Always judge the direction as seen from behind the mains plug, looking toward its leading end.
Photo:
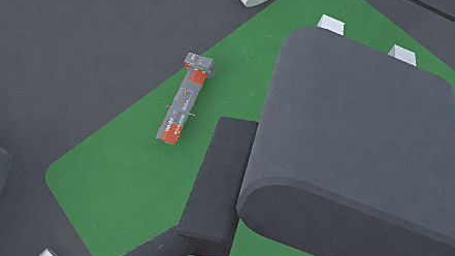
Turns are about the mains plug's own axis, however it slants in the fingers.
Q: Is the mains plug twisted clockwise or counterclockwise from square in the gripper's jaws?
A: clockwise
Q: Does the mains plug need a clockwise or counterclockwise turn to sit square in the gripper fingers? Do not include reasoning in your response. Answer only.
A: counterclockwise
